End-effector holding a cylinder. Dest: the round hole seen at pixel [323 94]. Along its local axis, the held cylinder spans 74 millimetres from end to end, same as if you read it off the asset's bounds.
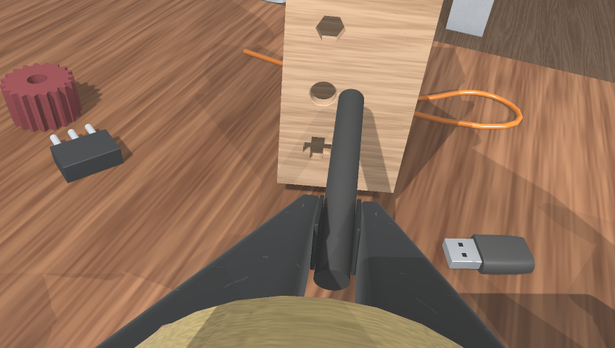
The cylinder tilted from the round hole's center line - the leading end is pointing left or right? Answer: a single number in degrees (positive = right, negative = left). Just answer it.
5.0
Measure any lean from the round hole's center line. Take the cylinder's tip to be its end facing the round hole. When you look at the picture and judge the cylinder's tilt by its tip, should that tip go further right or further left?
The tip should go further left.
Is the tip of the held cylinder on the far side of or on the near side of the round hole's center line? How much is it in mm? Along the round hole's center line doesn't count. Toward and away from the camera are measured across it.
Near side, 3.5 mm
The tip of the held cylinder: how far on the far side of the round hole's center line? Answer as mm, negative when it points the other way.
-3.5
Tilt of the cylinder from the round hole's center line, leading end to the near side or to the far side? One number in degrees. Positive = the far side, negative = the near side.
-4.0
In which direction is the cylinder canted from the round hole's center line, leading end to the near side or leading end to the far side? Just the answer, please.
Near side
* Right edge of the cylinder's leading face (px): [364, 100]
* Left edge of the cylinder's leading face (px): [338, 99]
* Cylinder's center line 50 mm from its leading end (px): [339, 207]
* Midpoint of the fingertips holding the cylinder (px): [338, 217]
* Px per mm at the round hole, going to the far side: 2.3
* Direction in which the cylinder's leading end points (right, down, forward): [0.13, -0.70, 0.70]
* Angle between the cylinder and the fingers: 25.8°
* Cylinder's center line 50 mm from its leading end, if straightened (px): [355, 198]
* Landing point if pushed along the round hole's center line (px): [350, 85]
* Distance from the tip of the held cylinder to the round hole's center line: 10.5 mm
